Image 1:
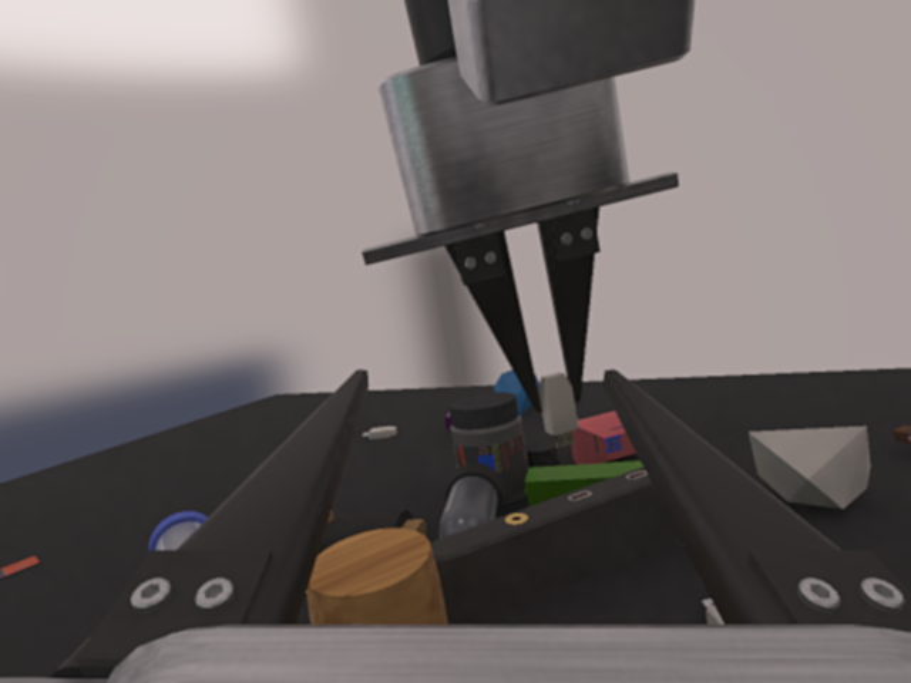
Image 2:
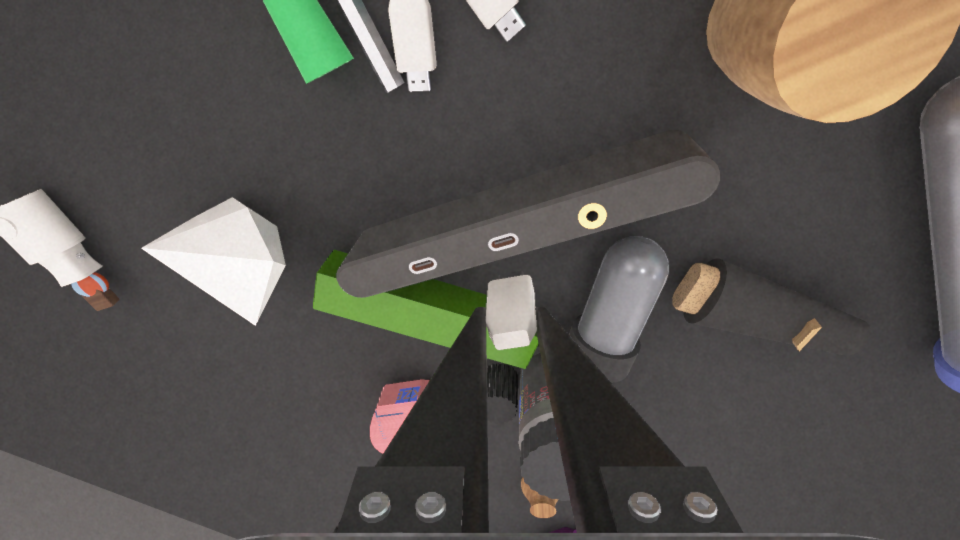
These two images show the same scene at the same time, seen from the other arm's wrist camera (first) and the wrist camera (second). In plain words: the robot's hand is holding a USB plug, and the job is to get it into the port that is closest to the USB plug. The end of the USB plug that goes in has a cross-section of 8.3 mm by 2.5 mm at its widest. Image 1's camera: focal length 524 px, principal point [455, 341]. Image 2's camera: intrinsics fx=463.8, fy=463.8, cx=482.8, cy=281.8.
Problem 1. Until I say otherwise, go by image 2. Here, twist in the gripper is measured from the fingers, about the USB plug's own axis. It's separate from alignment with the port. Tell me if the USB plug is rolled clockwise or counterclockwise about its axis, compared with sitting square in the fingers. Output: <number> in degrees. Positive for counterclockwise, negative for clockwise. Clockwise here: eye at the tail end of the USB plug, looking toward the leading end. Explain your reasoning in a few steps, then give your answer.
Across its leading end, its midline runs from [498, 277] to [524, 273]
Square in the fingers, that would run from [498, 274] to [524, 275]
So it's rolled about 13° counterclockwise
=> +13

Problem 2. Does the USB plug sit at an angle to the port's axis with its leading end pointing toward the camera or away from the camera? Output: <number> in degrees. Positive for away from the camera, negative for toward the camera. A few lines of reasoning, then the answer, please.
If it were straight, the USB plug would be seen about 33° from end-on
It's seen about 32° from end-on
Its tail end leans 33 - 32 = 1° toward the camera, so its leading end points away from the camera
=> +1

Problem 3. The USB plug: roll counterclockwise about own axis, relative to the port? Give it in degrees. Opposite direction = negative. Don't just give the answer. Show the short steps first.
Across its leading end, its midline runs from [498, 277] to [524, 273]
Matched to the port, that would run from [499, 278] to [523, 271]
So it's rolled about 7° clockwise
=> -7

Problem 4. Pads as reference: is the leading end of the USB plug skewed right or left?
Right

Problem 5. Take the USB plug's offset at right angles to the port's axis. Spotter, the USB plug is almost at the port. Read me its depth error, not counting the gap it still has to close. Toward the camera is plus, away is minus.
+1.6 mm

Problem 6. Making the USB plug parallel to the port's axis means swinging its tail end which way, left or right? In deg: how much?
Left, 2°

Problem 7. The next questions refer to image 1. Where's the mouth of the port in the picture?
[579, 495]

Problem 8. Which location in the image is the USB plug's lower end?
[565, 445]

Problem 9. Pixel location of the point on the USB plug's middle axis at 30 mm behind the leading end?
[553, 379]

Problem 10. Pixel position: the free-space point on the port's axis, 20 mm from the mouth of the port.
[573, 452]

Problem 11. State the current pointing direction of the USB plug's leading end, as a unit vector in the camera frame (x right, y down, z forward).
[0.19, 0.97, 0.12]

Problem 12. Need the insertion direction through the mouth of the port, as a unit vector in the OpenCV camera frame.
[0.16, 0.98, 0.10]

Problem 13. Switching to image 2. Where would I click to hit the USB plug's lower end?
[511, 275]

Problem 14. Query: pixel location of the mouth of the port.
[503, 242]

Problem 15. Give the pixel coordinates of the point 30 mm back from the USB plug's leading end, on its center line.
[511, 335]

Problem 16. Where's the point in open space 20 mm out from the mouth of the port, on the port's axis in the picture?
[500, 271]

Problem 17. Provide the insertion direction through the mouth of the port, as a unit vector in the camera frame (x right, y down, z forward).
[0.09, -0.55, 0.83]

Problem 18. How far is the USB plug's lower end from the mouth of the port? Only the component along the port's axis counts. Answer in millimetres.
24.1 mm

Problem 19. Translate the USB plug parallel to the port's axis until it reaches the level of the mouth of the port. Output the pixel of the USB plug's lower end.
[513, 239]

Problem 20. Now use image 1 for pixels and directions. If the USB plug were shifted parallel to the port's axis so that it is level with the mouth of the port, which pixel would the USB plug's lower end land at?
[572, 498]

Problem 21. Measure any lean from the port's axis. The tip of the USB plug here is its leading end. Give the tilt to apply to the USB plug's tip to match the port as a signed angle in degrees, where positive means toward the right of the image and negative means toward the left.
-2°
